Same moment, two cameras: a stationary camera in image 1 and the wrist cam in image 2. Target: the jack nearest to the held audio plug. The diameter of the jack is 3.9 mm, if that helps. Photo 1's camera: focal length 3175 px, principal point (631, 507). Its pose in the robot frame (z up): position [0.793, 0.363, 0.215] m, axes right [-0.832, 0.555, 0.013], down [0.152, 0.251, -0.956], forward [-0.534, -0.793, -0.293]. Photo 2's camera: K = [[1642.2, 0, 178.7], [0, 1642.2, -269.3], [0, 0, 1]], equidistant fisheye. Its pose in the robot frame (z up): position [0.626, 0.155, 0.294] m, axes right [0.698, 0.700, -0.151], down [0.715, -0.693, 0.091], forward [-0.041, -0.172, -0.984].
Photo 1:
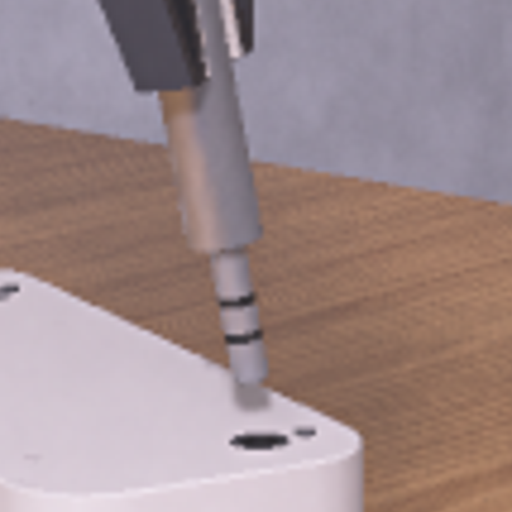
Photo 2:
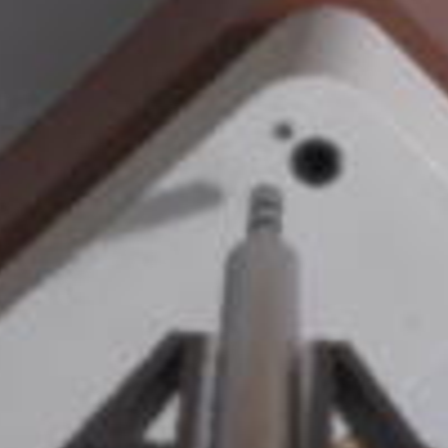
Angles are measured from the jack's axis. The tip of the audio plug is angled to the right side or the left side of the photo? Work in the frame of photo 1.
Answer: It is angled to the right side.
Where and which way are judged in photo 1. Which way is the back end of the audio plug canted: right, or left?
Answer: It's canted left.
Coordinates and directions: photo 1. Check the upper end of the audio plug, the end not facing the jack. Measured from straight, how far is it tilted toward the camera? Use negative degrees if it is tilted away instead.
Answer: 2°
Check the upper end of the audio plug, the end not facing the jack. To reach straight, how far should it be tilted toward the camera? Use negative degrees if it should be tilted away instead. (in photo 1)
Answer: -2°
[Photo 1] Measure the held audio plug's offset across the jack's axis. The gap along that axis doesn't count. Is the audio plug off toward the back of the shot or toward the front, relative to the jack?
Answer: Toward the back
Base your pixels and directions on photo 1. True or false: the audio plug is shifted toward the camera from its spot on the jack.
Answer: False
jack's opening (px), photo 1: (260, 441)
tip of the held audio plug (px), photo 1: (252, 380)
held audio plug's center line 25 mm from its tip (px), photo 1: (204, 125)
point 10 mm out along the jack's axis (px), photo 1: (257, 338)
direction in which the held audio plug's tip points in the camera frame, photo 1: [0.14, 0.93, 0.34]
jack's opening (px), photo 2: (316, 162)
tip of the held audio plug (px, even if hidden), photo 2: (266, 195)
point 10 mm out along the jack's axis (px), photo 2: (309, 197)
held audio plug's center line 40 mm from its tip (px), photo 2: (253, 434)
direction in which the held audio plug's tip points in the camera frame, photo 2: [0.07, -0.23, 0.97]
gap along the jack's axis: 4.5 mm
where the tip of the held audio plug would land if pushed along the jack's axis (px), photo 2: (271, 179)
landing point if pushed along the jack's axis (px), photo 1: (253, 426)
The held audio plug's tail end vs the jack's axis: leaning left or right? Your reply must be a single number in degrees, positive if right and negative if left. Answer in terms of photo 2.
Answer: 6
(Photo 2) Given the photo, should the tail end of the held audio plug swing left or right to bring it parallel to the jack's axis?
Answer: left
